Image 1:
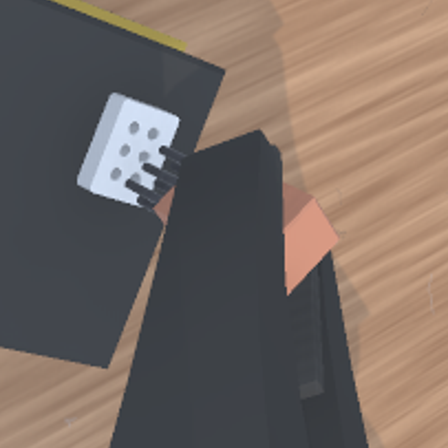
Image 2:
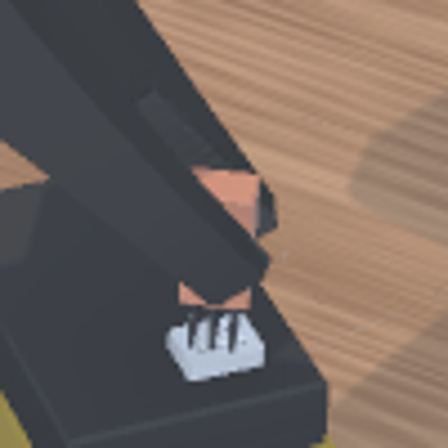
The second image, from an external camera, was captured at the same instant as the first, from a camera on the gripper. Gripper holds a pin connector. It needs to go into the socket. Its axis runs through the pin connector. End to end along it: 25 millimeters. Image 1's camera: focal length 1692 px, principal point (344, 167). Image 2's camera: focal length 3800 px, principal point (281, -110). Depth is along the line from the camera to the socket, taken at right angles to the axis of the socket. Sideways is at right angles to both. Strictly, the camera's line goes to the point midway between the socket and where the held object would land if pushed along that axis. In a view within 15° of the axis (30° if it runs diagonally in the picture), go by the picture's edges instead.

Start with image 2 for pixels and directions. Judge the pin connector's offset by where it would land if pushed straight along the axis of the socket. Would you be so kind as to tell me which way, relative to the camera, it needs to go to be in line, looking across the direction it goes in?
Away from the camera

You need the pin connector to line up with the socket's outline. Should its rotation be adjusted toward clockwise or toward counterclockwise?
It should be adjusted toward counterclockwise.
